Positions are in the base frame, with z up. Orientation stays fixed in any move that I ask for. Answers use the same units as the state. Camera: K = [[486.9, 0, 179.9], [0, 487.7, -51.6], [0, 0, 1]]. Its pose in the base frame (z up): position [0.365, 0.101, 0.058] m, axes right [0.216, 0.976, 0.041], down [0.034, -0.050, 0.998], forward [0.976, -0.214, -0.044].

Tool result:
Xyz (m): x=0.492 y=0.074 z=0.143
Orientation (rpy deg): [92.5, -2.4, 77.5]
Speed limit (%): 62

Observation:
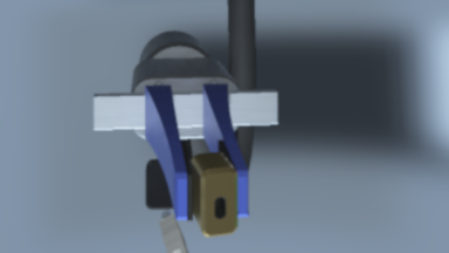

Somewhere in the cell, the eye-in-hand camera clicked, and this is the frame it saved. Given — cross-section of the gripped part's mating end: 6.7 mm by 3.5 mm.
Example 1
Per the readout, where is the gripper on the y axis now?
0.074
